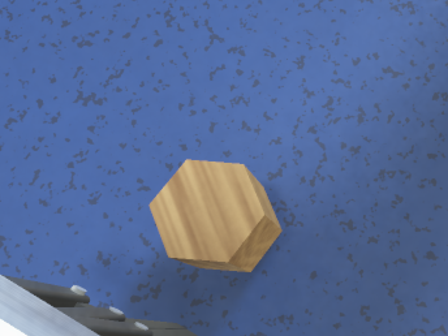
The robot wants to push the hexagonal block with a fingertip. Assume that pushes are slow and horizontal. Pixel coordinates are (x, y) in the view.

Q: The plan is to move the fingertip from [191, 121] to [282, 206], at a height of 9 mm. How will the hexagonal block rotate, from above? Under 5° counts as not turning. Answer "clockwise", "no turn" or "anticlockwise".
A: clockwise
